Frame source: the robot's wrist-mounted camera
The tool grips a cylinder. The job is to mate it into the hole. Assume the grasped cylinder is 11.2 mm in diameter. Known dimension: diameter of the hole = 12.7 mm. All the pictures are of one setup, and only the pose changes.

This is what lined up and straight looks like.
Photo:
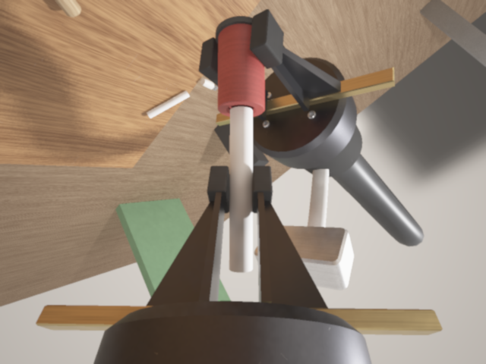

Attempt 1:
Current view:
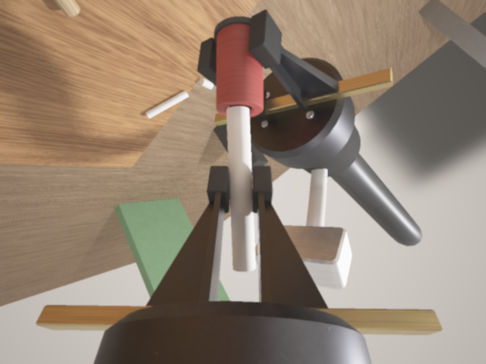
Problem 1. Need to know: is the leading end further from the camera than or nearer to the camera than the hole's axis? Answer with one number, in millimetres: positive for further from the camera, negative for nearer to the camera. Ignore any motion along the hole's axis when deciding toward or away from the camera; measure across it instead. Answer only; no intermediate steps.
-1.6
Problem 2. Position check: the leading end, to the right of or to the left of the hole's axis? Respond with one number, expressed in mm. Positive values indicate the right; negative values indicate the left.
-0.9
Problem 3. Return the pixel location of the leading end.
[237, 110]

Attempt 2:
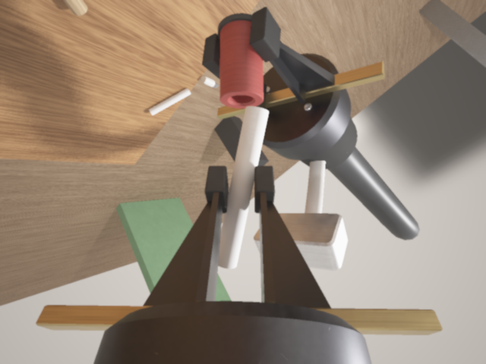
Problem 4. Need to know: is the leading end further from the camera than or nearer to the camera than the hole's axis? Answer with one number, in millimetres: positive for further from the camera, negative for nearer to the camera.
-13.2
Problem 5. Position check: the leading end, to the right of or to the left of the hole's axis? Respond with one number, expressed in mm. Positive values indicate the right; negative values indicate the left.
8.0
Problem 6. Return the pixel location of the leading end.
[257, 109]

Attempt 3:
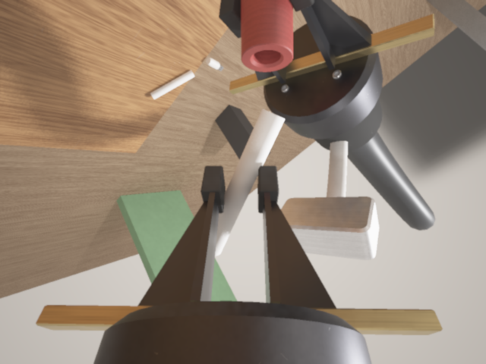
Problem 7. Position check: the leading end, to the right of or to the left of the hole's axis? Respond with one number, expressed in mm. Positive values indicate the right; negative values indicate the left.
3.0
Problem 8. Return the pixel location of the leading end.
[273, 113]

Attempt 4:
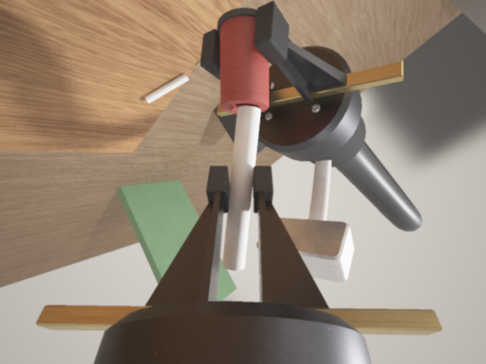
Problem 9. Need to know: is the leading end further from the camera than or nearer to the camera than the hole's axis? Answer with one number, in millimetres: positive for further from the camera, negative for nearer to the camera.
-0.2
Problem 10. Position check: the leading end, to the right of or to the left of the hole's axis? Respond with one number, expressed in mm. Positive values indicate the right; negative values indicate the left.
2.3
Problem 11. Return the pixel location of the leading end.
[249, 109]

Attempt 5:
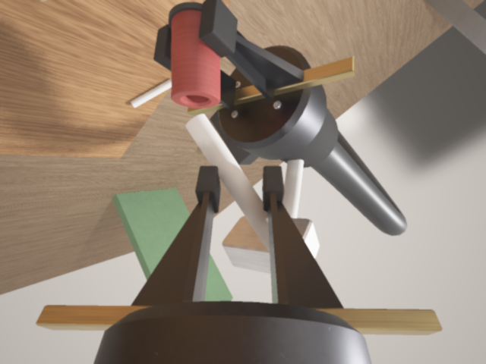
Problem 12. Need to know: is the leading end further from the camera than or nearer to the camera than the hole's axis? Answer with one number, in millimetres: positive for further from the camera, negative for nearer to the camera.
0.4
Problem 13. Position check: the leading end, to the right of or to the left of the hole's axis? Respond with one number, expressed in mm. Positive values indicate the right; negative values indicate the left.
-0.2
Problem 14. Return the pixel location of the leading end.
[195, 121]

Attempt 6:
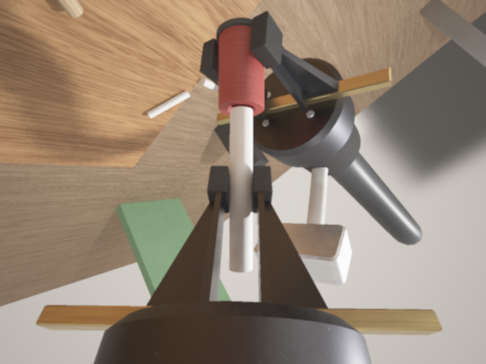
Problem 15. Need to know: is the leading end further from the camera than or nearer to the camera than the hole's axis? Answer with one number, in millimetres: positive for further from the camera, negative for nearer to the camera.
-3.0
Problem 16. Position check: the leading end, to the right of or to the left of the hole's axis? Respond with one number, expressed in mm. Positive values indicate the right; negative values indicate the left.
0.0
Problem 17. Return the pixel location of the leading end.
[241, 110]

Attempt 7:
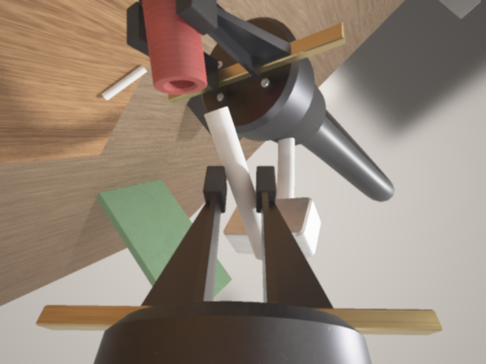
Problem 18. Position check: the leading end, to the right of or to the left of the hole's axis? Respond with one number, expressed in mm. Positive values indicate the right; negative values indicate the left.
14.2
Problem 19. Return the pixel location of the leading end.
[215, 110]
